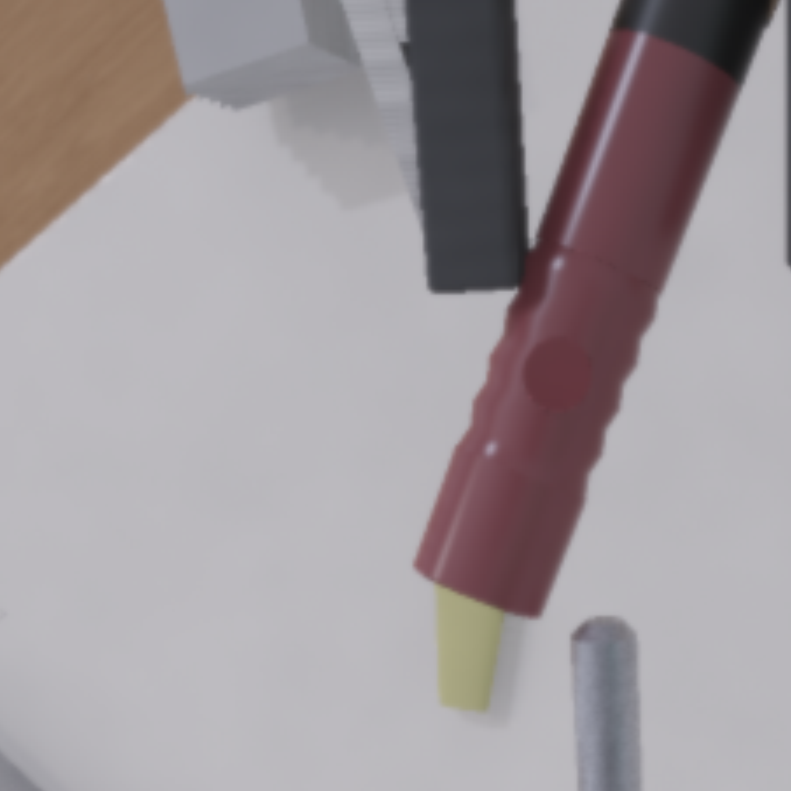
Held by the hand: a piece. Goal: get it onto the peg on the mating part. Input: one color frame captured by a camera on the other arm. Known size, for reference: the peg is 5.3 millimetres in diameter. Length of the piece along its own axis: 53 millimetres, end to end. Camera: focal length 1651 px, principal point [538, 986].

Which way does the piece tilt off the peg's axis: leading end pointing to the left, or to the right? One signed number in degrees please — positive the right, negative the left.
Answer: -25
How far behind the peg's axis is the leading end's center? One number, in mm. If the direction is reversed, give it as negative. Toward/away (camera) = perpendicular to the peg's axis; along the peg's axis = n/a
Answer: 1
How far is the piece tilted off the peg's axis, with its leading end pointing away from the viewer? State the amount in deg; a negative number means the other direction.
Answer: -6
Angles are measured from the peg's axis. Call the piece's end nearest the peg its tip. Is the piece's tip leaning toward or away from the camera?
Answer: It's leaning toward the camera.
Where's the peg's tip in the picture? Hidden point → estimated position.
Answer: [603, 620]
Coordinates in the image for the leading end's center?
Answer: [476, 594]
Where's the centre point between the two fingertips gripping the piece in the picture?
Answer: [654, 278]
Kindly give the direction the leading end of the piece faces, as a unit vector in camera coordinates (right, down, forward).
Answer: [-0.37, 0.88, 0.29]
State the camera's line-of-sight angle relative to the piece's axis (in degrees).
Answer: 85°
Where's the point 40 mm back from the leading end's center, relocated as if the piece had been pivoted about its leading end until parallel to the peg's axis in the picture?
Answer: [432, 2]
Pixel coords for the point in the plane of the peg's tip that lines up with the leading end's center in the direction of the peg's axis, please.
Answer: [478, 624]
